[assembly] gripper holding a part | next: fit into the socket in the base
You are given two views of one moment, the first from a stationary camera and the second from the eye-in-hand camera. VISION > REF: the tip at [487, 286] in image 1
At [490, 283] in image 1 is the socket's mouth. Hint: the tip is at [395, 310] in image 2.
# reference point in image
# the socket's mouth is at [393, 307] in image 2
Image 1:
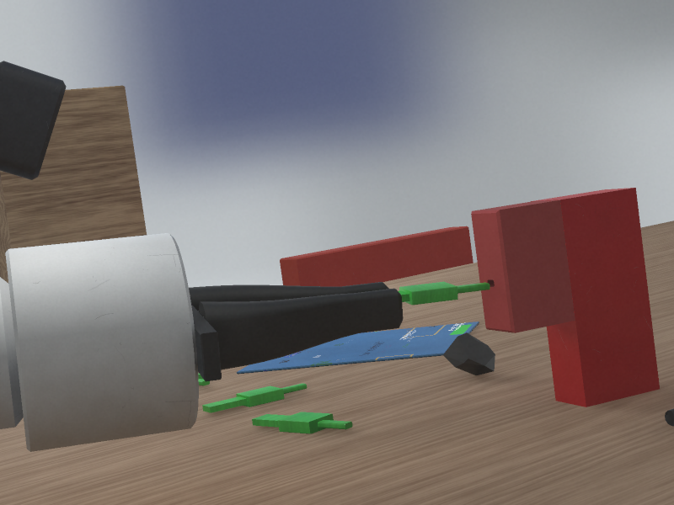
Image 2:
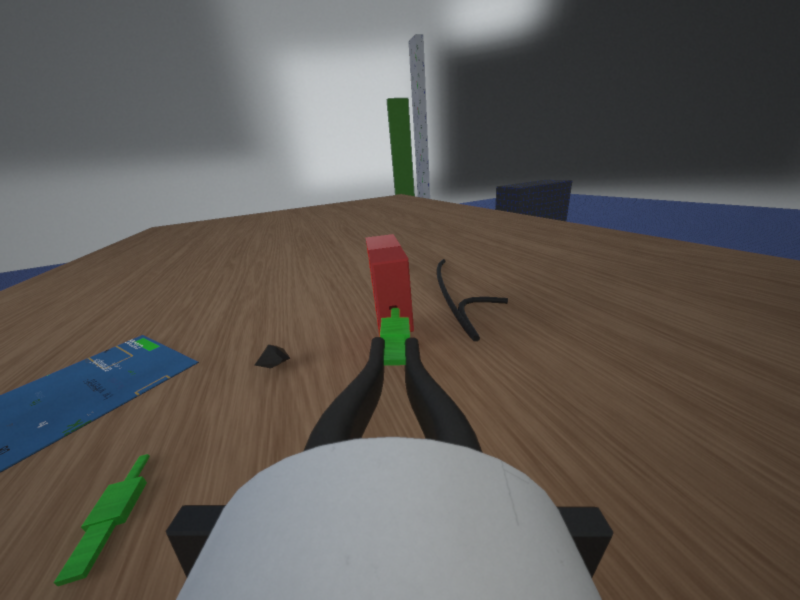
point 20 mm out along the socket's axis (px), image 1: [447, 291]
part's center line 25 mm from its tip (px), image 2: [395, 330]
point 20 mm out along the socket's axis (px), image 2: [398, 323]
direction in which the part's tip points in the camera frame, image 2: [-0.01, -0.38, 0.92]
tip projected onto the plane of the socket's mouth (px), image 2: [394, 308]
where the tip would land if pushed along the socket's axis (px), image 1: [492, 285]
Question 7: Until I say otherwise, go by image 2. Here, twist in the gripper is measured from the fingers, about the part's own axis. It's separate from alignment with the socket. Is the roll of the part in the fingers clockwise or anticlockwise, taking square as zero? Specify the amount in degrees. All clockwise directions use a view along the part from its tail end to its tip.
Can't tell exactly from this view: probably between 11° clockwise and 18° anticlockwise. I'd look again from closer, or from another side.
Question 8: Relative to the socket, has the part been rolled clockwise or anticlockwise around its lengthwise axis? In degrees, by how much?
Hard to tell from this view: probably between 28° clockwise and 1° anticlockwise. I'd look again from closer, or from another side.
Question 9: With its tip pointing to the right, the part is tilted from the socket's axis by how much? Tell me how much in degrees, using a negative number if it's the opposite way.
8
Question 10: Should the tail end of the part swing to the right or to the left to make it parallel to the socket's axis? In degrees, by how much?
8° right
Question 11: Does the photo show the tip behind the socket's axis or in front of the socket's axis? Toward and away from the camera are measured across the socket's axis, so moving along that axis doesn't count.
behind
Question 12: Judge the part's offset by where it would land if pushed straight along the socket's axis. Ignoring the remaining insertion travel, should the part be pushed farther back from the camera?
No.
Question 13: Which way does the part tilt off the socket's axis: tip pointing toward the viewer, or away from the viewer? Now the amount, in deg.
4° away
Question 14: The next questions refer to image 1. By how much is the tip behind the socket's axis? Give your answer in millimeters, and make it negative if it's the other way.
-0.9
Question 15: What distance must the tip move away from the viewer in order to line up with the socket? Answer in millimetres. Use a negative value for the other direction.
0.9
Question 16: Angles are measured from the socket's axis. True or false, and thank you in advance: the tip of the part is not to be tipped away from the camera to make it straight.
False
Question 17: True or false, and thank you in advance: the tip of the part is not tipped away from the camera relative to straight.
True
